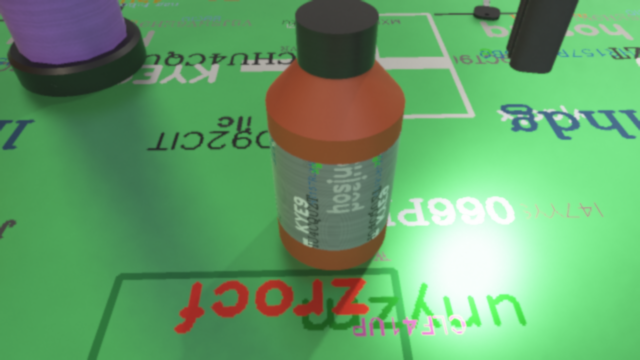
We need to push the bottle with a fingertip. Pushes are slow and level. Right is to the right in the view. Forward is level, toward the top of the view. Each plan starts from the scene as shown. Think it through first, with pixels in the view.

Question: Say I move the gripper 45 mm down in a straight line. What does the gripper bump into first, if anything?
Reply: Path of the gripper's tip: [527, 58] to [492, 160]
Height above the table: 99 mm to 54 mm
Nothing is in the way.
Answer: Nothing

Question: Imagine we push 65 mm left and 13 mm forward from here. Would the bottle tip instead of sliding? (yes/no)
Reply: Center of mass: [333, 156]
Path: [527, 58] to [327, 41]
The push is 99 mm up, and the edge of the base is 27 mm past the center of mass.
Tipping takes table friction over about 0.3, and most tables have more.
Answer: yes

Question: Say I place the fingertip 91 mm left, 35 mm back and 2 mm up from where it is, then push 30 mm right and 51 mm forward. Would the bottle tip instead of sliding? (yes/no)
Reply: Center of mass: [333, 156]
Path: [236, 121] to [340, 32]
The push is 101 mm up, and the edge of the base is 27 mm past the center of mass.
Tipping takes table friction over about 0.3, and most tables have more.
Answer: yes
